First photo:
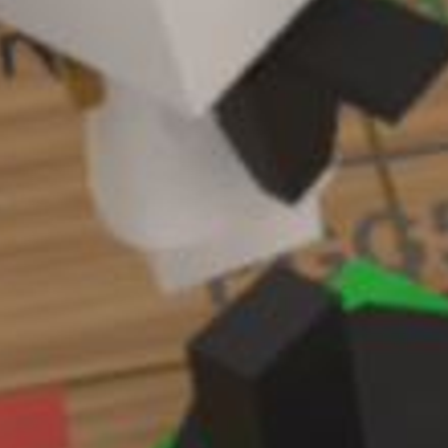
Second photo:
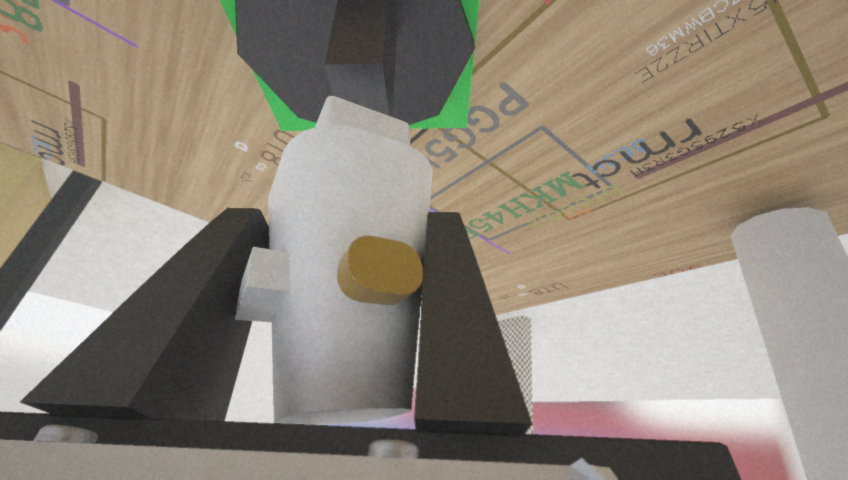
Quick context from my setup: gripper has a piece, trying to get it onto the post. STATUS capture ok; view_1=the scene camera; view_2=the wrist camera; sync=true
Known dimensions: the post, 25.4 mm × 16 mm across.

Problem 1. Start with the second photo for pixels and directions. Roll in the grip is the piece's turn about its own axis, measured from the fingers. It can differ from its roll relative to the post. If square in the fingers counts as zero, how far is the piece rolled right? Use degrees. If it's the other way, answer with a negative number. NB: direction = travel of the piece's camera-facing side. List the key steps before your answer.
Across its leading end, its midline runs from (310, 138) to (385, 160)
Square in the fingers, that would run from (310, 152) to (388, 147)
So it's rolled about 30° right
=> +30
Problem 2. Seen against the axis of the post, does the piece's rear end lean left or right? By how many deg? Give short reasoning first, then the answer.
Leading end at (349, 149)
50 mm back along its center line: (343, 343)
If it were straight, that would be at (325, 343)
The difference has a component of 18.1 px right
At about 5.25 px/mm, that's 18.1 / 5.25 = 3.4 mm
Its rear end leans asin(3.4 / 50) = 4° that way, so its leading end points left
=> Right, 4°
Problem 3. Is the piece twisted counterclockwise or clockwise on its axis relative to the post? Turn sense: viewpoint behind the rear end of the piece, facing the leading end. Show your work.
Across its leading end, its midline runs from (310, 138) to (385, 160)
Matched to the post, that would run from (310, 152) to (388, 147)
So it's rolled about 30° clockwise
=> Clockwise
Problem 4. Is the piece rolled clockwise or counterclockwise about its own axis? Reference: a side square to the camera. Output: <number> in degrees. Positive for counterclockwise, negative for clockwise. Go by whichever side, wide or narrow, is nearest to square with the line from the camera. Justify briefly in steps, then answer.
Across its leading end, its midline runs from (310, 138) to (385, 160)
Square to the camera, that would run from (309, 146) to (388, 152)
So it's rolled about 18° clockwise
=> -18
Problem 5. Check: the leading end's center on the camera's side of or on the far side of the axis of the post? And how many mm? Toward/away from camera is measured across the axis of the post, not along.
Camera's side, 5.1 mm
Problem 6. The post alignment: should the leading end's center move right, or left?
Right
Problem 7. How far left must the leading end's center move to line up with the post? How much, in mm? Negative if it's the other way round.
-1.5
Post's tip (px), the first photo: (264, 318)
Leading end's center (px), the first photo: (227, 233)
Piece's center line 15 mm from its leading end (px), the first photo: (212, 166)
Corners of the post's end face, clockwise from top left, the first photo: (184, 344), (275, 260), (342, 292), (251, 379)
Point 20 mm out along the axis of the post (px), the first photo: (250, 235)
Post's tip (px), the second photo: (361, 101)
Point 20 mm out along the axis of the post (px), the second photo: (355, 151)
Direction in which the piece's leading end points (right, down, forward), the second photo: [-0.07, -0.87, 0.49]
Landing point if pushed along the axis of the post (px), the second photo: (357, 86)
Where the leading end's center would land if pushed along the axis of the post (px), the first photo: (245, 336)
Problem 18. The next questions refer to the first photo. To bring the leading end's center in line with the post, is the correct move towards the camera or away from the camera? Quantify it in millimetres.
Away, 3.6 mm
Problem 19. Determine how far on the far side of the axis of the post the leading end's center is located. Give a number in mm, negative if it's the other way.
-3.6
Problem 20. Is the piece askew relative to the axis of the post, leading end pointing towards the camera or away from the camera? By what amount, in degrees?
Towards, 3°
